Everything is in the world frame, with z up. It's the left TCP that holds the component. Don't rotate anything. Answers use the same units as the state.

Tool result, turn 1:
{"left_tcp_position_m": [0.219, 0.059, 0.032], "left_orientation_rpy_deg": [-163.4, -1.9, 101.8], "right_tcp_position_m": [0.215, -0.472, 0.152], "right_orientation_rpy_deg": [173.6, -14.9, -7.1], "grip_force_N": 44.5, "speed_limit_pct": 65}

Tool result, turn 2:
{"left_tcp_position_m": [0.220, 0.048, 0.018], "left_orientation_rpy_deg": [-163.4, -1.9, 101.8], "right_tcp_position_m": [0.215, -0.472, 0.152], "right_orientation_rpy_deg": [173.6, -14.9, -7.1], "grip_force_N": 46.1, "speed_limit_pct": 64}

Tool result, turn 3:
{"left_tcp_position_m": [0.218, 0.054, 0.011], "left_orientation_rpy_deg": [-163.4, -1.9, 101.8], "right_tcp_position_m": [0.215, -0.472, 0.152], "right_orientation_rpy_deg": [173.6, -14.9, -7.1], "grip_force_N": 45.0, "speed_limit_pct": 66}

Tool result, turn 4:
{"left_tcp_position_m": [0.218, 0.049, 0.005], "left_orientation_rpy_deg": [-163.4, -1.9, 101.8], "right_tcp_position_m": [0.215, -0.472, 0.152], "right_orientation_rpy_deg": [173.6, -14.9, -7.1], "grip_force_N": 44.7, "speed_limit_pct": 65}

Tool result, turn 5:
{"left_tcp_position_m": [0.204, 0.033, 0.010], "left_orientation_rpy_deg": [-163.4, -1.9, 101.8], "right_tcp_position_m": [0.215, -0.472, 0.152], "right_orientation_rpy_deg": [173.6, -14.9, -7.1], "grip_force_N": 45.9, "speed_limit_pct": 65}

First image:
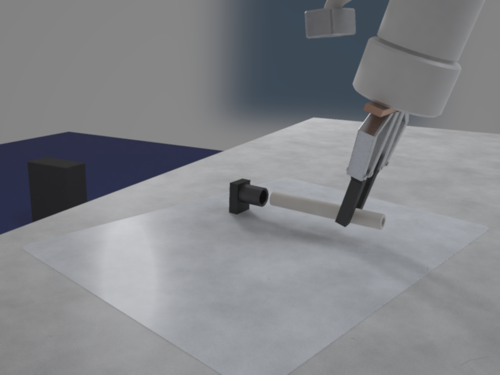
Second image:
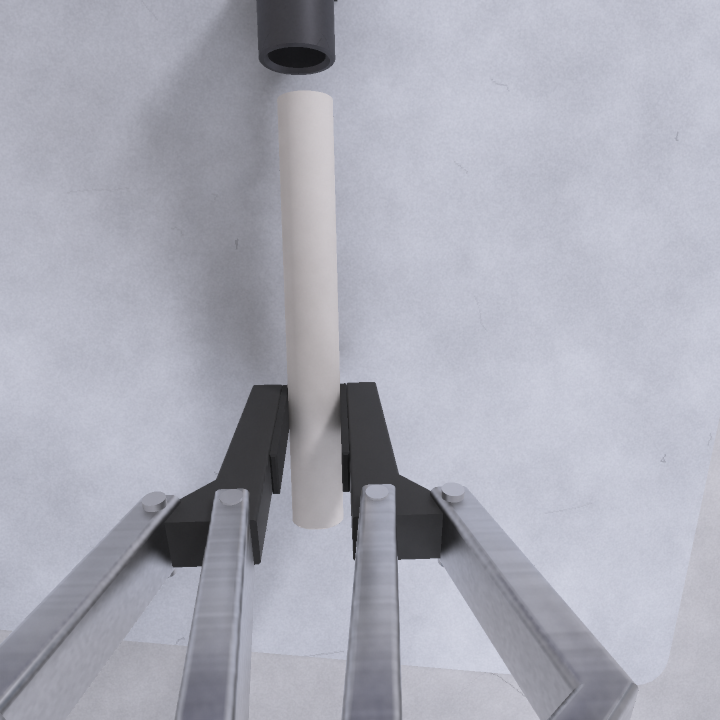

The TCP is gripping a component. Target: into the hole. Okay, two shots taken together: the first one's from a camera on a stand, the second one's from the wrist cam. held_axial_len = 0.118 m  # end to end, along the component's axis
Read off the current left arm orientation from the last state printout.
[-163.4, -1.9, 101.8]
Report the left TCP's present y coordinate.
0.033 m
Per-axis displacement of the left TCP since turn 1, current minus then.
[-0.015, -0.026, -0.022]
